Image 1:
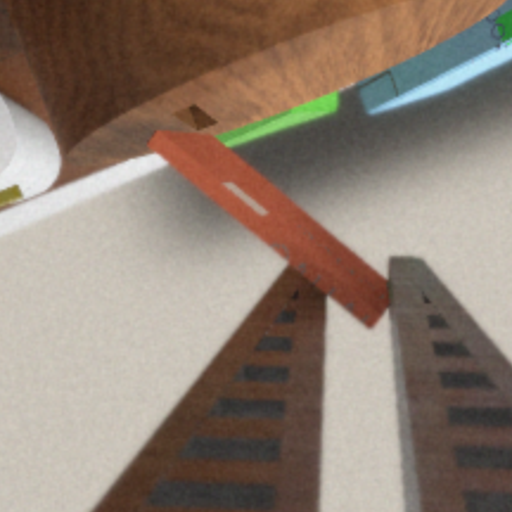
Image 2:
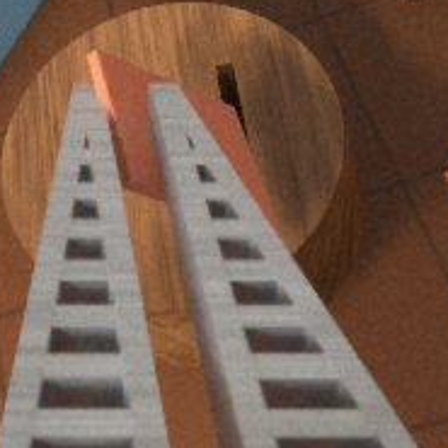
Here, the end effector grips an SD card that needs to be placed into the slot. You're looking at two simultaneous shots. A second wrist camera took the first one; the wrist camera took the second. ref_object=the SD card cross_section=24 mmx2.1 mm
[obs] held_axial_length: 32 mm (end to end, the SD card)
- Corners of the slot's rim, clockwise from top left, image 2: x=214, y=66, x=232, y=62, x=257, y=187, x=238, y=191
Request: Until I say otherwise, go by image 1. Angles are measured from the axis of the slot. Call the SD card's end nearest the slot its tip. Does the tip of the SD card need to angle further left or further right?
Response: Further right
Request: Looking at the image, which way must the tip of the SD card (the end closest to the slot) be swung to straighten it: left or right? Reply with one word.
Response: right
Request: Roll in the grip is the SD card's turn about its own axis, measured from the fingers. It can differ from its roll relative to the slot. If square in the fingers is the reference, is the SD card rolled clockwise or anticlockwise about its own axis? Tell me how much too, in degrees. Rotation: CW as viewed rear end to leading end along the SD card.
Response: Anticlockwise, 13 degrees
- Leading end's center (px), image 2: x=252, y=170
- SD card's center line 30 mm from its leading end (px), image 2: x=117, y=118
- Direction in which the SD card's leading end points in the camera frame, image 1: [-0.77, -0.64, 0.02]
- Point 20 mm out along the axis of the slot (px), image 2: x=209, y=59
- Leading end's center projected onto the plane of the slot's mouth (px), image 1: x=172, y=115
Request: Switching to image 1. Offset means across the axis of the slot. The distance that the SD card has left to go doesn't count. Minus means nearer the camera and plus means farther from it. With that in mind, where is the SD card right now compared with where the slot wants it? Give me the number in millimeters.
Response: -10.7 mm
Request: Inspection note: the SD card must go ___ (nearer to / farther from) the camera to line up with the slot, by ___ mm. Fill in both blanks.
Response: Farther from, 10.7 mm
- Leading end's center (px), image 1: x=181, y=138
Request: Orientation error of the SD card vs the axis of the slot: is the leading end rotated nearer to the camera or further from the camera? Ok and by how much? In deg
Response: Further, 8 degrees
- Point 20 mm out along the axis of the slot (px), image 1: x=251, y=263
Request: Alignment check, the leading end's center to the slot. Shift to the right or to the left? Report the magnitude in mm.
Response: Right, 2.7 mm
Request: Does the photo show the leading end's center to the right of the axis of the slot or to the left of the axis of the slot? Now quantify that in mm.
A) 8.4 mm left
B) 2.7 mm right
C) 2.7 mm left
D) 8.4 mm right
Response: C
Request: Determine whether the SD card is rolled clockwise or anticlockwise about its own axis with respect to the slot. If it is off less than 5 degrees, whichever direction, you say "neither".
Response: Anticlockwise
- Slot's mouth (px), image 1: x=196, y=118
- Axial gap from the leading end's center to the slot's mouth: 2.9 mm
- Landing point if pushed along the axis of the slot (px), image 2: x=255, y=179
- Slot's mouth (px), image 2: x=235, y=124
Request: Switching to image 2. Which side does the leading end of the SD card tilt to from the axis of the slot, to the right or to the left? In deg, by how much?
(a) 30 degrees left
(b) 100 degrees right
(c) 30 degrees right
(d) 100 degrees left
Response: c
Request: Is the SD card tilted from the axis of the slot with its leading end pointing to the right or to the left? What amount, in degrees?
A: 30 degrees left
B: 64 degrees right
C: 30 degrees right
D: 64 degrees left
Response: C
